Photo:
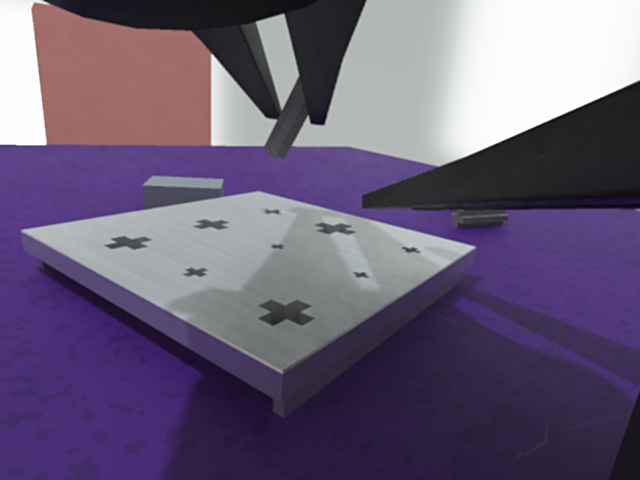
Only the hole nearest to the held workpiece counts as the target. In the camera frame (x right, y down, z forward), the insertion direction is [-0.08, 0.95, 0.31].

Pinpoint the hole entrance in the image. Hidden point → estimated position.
(272, 211)
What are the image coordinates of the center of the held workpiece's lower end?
(275, 152)
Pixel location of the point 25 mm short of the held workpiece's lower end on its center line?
(300, 102)
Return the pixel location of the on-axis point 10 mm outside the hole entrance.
(273, 189)
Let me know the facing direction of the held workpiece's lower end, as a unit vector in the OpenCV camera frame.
[-0.47, 0.69, 0.55]
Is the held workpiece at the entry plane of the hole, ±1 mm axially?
No
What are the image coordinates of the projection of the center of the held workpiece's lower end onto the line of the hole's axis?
(275, 152)
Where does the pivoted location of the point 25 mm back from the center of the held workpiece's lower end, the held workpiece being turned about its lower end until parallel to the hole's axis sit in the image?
(277, 90)
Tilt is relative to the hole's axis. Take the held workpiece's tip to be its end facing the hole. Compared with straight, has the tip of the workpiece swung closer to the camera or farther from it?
farther
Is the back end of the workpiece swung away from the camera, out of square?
No
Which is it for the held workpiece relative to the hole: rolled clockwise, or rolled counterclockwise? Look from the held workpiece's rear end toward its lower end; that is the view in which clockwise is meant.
Counterclockwise
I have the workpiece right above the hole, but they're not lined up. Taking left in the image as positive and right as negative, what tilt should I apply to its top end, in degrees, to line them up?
22°
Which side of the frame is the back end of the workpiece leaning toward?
Right
